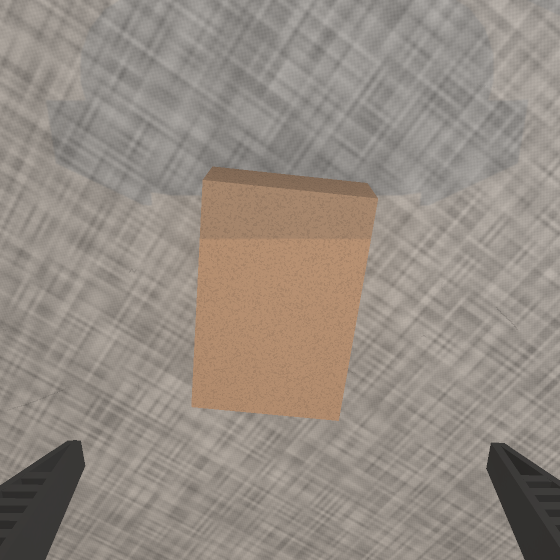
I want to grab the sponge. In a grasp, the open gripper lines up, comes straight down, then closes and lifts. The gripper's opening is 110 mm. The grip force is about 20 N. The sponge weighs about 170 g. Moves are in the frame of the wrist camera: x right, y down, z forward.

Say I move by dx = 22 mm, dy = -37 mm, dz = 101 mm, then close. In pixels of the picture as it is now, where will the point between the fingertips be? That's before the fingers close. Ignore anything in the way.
(329, 302)

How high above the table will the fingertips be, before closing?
11 mm

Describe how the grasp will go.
A finger hits the sponge on the way in.
